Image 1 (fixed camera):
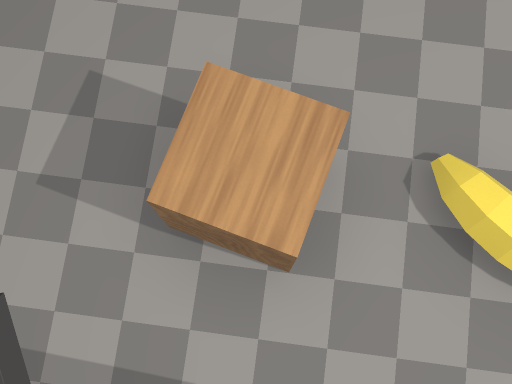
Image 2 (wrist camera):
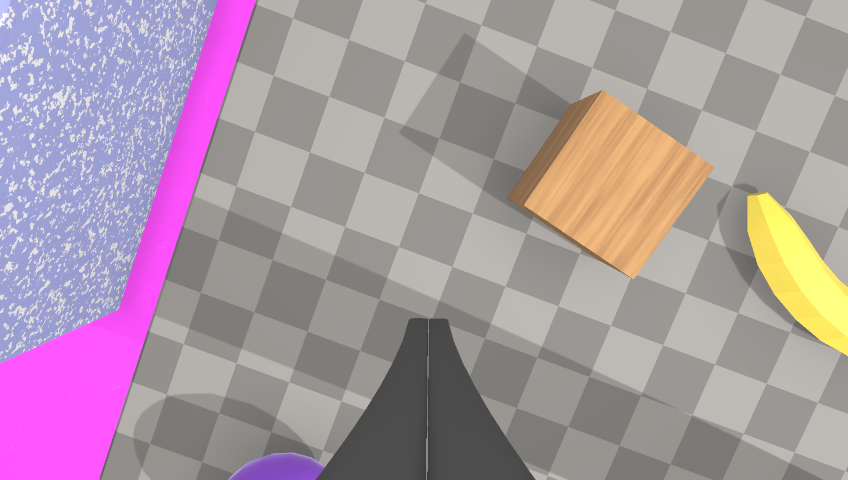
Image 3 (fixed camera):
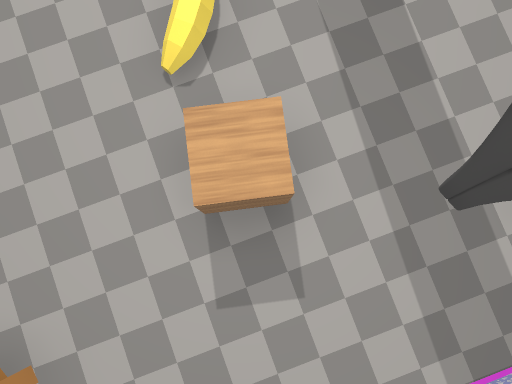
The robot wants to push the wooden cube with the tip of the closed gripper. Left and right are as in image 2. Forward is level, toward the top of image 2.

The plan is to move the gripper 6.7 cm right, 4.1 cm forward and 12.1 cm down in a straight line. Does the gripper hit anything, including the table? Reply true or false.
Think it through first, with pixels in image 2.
Path of the gripper's tip: [428, 325] to [571, 173]
Height above the table: 16.2 cm to 4.0 cm
After 12.0 cm, a finger hits the wooden cube at [564, 195].
Answer: true
